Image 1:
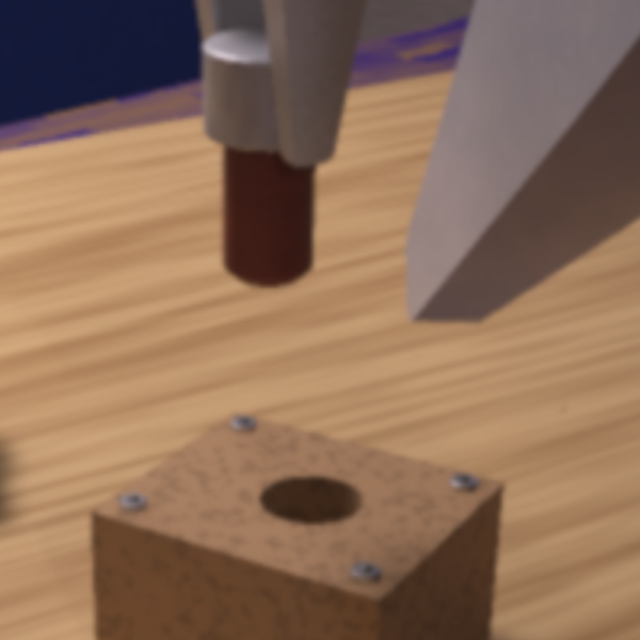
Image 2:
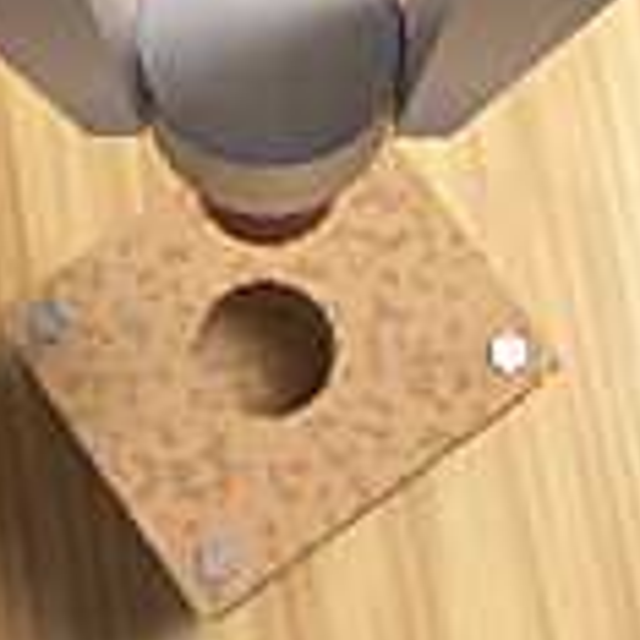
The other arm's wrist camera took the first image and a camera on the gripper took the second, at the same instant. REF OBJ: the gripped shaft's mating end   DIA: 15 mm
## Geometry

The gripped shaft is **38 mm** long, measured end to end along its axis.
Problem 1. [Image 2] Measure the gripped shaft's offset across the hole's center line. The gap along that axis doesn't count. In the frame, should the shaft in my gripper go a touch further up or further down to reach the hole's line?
down
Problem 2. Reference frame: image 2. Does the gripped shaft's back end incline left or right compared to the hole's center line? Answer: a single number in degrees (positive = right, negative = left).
0
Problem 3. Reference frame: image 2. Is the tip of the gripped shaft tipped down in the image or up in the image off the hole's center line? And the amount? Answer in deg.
0 degrees
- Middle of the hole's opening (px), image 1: (311, 499)
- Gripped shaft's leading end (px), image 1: (267, 275)
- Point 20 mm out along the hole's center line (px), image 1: (314, 398)
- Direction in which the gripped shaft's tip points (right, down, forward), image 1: [0.01, 0.87, 0.48]
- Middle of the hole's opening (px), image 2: (265, 348)
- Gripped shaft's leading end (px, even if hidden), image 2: (267, 181)
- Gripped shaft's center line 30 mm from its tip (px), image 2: (269, 74)
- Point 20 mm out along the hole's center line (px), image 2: (266, 317)
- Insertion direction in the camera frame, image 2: [-0.04, 0.21, 0.98]
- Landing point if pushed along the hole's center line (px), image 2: (265, 280)
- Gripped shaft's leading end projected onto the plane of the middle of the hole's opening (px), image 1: (264, 509)
